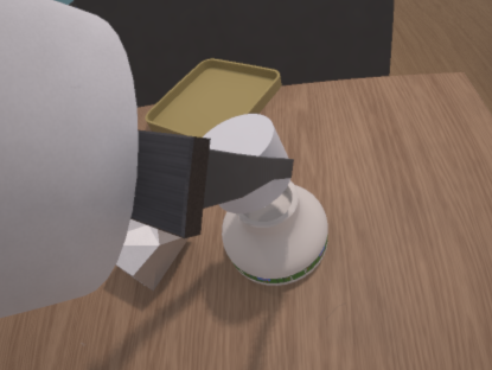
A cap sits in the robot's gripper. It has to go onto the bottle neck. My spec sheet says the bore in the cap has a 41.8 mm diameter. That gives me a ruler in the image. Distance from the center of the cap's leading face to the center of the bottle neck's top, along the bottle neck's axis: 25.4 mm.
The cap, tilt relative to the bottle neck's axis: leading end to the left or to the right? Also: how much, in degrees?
Right, 10°

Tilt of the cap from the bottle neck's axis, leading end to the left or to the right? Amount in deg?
Right, 10°

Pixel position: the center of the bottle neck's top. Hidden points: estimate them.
(265, 198)

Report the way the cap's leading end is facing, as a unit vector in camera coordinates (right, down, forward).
[0.34, 0.69, 0.64]

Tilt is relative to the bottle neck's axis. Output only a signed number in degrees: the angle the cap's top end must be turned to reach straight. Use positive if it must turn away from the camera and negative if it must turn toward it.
-10

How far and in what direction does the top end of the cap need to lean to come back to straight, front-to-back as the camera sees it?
10° toward the camera

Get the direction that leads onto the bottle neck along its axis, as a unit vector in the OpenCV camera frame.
[0.12, 0.65, 0.75]

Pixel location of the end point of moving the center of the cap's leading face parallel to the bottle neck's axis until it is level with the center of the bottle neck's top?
(261, 206)

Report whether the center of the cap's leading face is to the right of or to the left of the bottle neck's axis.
Left

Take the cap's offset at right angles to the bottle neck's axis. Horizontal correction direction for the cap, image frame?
right

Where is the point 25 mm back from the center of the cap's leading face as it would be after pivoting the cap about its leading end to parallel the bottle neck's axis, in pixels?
(243, 149)

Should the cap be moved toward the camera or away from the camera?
away from the camera

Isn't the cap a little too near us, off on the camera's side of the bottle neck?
Yes

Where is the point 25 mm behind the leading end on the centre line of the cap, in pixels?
(233, 147)
